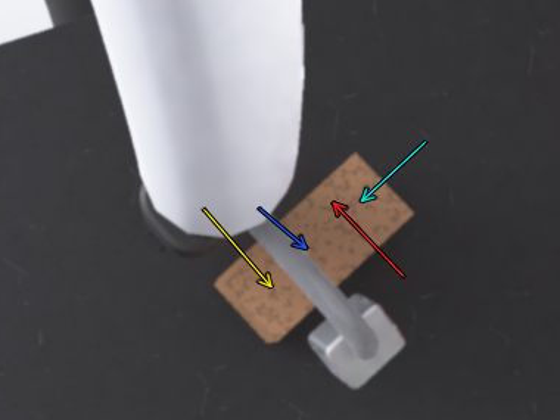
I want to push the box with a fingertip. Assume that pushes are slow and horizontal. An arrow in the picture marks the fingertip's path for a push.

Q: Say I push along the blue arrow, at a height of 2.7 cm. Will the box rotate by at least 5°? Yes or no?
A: No
